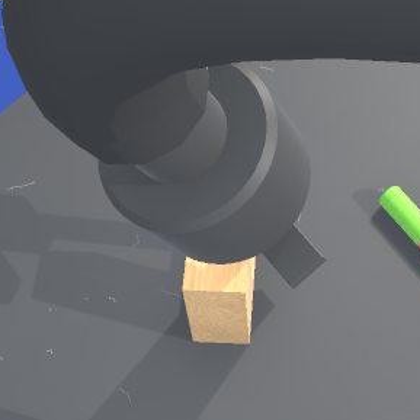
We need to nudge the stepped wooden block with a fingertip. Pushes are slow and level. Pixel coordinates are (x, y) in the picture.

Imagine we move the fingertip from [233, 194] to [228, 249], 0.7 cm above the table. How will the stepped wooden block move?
It slides along with almost no turn.
